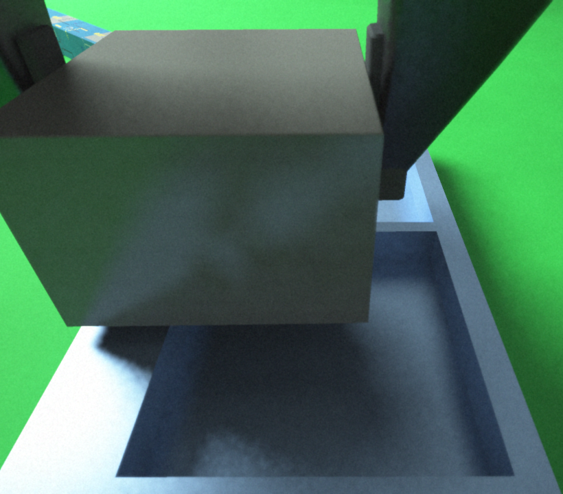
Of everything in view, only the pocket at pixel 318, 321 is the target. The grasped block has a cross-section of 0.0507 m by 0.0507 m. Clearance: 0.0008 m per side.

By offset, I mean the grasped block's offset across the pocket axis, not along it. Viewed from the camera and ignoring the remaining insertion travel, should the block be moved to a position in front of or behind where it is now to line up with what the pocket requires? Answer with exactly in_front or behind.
in_front
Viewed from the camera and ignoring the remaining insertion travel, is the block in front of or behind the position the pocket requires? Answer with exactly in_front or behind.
behind
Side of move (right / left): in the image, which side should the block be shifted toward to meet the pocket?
Right
